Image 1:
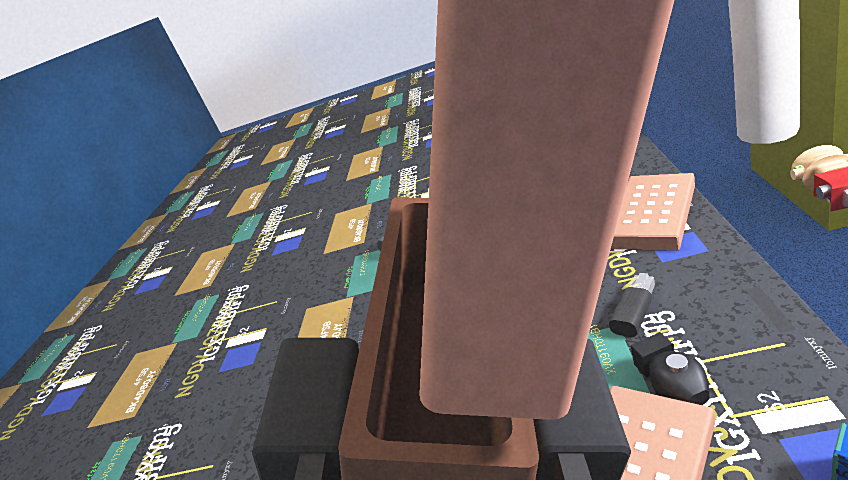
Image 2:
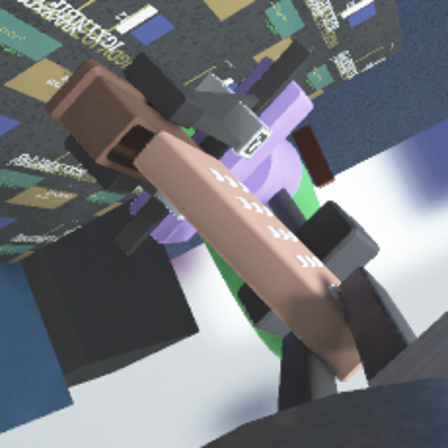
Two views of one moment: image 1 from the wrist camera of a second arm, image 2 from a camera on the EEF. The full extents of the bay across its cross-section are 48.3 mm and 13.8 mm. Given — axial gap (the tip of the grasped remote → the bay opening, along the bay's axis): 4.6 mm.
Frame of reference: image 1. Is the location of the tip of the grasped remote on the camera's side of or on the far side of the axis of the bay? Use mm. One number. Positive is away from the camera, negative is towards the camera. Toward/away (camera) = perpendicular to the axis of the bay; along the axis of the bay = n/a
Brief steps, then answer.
Image 1: tip at [479, 265], bay at [442, 288]
Image 2: tip at [180, 161], bay at [160, 159]
Let g be the gap along the axis, d the offset away from image 1's camera, and s the offset to the right in image 1
s ≈ 4.4 mm
In image 1 it looks 3.0 mm out along the axis: 0.82 g + 0.58 d - 0.02 s = 3.0
In image 2 it looks 4.3 mm out along the axis: 0.88 g - 0.46 d - 0.07 s = 4.3
Solving: g = 4.6 mm, d = -1.2 mm
Answer: -1.2
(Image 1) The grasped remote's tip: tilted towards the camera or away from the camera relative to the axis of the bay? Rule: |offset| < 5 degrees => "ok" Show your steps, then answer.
If it were straight, the grasped remote would be seen about 57° from end-on
It's seen about 56° from end-on
Its back end leans 57 - 56 = 1° towards the camera, so its tip points away from the camera
Answer: ok
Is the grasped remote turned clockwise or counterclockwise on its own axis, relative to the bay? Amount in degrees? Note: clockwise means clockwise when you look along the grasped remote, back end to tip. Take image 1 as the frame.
1 degree counterclockwise
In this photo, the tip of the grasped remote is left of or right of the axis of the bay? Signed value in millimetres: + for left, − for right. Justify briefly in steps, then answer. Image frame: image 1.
Tip at [479, 265], bay at [442, 288]
Gap along the axis ≈ 4.6 mm
Pushed straight in, it lands at [477, 296]
Its miss has a component of 34.9 px right
Scale that way ≈ 7.91 px/mm
Offset = 34.9 / 7.91 = 4.4 mm
Answer: -4.4
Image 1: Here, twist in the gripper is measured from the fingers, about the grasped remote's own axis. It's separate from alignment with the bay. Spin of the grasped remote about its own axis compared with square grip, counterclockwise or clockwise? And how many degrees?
1 degree counterclockwise
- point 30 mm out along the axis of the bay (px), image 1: [451, 44]
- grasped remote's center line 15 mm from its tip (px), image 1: [492, 149]
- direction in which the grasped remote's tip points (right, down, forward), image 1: [-0.03, 0.85, 0.53]
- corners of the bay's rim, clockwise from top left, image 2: [136, 122], [204, 161], [178, 187], [103, 158]
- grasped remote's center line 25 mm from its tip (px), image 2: [232, 214]
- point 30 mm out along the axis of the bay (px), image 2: [219, 225]
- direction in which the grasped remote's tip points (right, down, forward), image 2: [-0.69, -0.70, 0.18]
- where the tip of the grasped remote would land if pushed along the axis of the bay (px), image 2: [171, 151]
